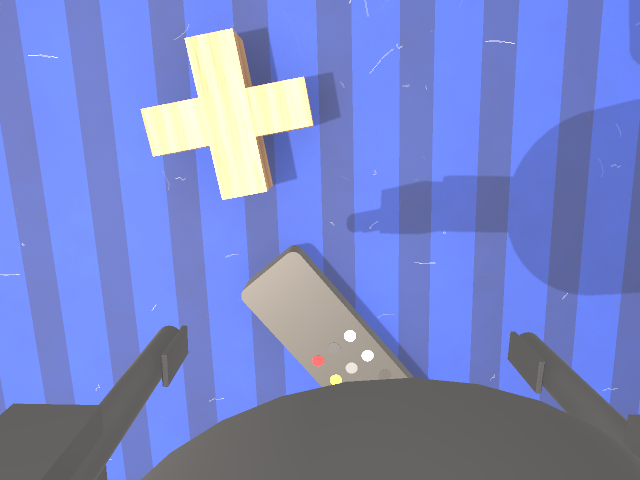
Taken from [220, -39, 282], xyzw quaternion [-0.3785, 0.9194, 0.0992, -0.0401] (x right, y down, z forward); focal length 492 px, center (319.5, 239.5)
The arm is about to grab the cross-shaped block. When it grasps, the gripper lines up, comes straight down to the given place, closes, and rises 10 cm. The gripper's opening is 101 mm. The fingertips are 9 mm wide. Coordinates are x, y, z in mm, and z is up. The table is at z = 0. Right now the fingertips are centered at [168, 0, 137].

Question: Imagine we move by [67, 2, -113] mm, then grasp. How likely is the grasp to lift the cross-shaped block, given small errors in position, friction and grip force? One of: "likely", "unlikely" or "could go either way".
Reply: could go either way

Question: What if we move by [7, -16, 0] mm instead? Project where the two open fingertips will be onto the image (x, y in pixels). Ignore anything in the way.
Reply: [206, 291] and [534, 297]

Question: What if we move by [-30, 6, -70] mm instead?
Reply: [268, 328] and [485, 332]

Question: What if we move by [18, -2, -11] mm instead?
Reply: [160, 286] and [465, 291]
